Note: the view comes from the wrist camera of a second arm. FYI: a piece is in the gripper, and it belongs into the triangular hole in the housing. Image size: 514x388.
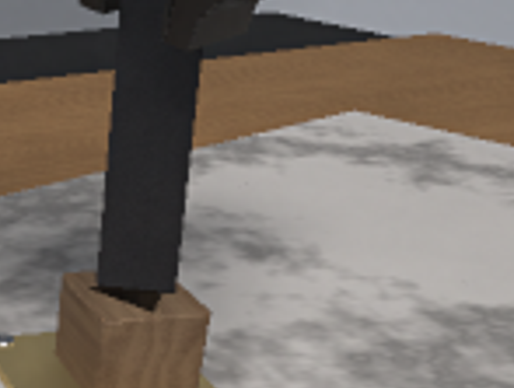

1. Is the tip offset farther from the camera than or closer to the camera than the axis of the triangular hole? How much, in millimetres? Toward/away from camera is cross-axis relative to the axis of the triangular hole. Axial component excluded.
Hard to tell from this view: somewhere between 9.0 mm closer and 2.0 mm farther. I'd look again from closer, or from another side.
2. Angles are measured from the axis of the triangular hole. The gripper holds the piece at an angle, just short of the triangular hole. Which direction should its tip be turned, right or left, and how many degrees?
Left, 2 degrees
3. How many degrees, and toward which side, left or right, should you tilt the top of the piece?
2 degrees, right
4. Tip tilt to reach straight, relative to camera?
13° away from the camera.
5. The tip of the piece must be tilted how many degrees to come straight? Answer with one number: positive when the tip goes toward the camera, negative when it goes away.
-13°
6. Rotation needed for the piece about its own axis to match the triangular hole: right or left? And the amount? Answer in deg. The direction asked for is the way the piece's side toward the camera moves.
Left, 22°
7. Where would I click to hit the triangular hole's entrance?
(133, 292)
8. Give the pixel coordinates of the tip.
(140, 287)
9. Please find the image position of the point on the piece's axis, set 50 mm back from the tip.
(159, 101)
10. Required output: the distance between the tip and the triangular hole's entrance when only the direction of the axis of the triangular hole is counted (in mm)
2.6 mm
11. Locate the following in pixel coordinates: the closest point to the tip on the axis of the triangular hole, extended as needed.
(134, 283)
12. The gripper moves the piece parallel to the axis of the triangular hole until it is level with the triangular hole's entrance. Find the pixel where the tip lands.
(139, 295)
